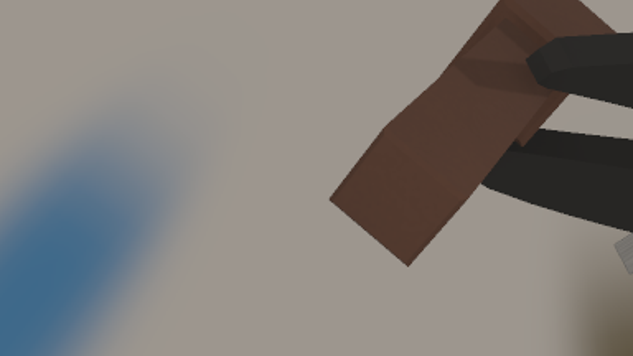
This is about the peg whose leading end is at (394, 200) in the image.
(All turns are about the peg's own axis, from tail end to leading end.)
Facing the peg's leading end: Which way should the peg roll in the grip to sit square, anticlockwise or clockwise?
Clockwise
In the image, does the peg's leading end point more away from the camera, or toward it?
Toward
